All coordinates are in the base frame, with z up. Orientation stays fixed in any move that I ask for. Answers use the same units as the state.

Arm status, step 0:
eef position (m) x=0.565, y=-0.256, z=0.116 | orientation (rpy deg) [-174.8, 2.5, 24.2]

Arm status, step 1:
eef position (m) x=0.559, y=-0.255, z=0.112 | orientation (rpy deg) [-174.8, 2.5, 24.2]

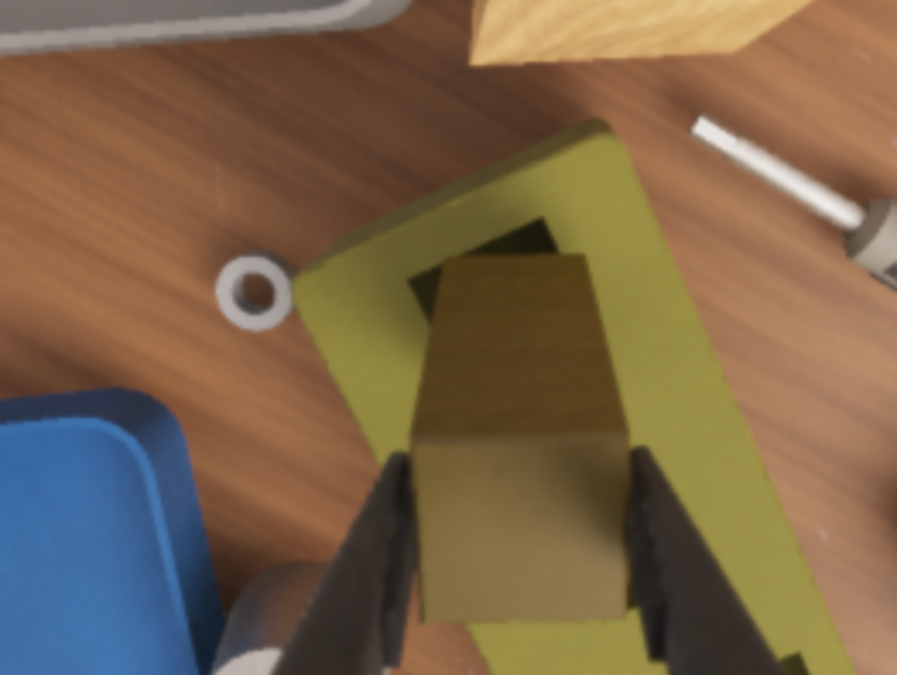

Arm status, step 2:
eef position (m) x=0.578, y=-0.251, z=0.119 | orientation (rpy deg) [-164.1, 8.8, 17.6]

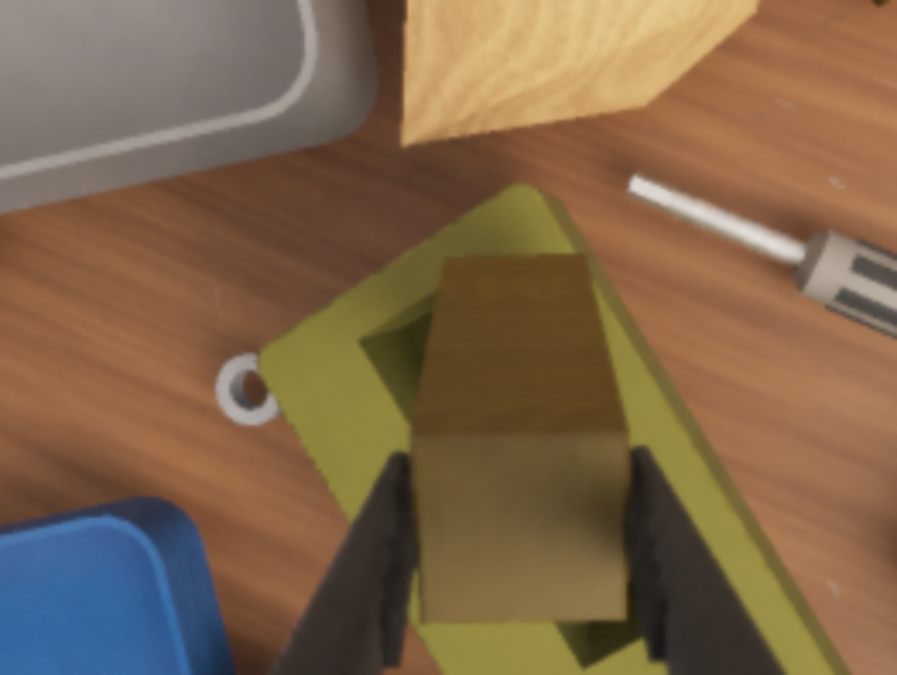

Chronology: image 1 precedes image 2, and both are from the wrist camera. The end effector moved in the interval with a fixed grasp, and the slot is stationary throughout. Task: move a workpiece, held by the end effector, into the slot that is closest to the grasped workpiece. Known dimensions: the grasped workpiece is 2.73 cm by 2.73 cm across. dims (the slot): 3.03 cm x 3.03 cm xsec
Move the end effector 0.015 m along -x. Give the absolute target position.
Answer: x=0.563, y=-0.251, z=0.119
